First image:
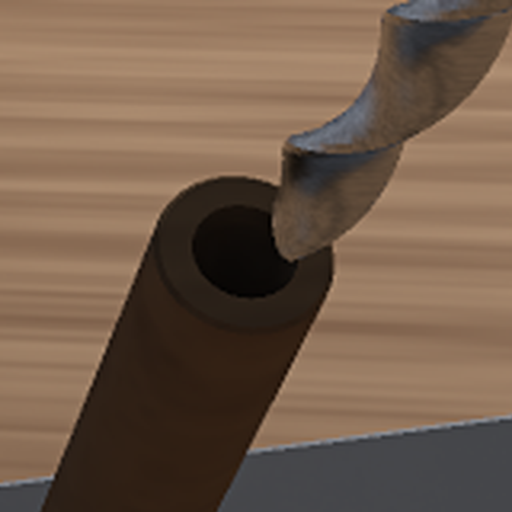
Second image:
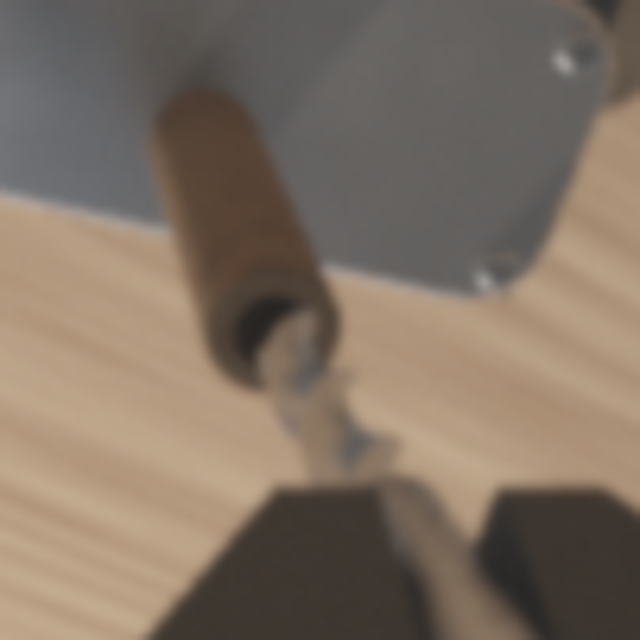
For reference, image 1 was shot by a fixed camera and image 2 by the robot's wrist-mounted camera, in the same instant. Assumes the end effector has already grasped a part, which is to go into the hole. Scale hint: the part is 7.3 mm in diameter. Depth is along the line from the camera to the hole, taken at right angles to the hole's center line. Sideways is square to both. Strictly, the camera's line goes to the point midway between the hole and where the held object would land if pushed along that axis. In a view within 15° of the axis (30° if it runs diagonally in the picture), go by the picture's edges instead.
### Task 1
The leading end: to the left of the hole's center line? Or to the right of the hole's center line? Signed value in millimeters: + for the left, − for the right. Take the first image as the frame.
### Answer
-2.1
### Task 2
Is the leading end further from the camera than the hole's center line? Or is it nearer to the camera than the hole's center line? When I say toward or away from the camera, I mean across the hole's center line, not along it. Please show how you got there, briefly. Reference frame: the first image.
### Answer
The first image: leading end at (296, 212), hole at (245, 251)
The second image: leading end at (286, 346), hole at (273, 332)
Let g be the gap along the axis, d the offset away from the first image's camera, and s the offset to the right in the first image
s ≈ 2.1 mm
In the first image it looks 3.8 mm out along the axis: 0.57 g + 0.82 d - 0.01 s = 3.8
In the second image it looks 0.7 mm across the axis (right is positive): -0.95 d - 0.32 s = 0.7
Solving: g = 8.8 mm, d = -1.4 mm
Answer: Nearer
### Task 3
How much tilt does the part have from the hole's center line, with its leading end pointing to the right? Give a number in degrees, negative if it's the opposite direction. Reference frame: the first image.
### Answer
-7
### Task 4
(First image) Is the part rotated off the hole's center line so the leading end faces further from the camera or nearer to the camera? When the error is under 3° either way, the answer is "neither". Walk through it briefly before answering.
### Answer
Leading end at (296, 212)
20 mm back along its center line: (403, 82)
If it were straight, that would be at (377, 41)
The difference has a component of 24.9 px nearer to the camera
At about 13.03 px/mm, that's 24.9 / 13.03 = 1.9 mm
Its tail end leans asin(1.9 / 20) = 5° that way, so its leading end points further from the camera
Answer: Further
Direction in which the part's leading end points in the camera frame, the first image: [-0.16, 0.25, 0.96]
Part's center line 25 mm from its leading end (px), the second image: (335, 428)
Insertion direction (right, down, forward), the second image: [0.01, -0.41, 0.91]
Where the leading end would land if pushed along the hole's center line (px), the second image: (272, 307)
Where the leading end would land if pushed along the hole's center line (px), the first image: (264, 278)
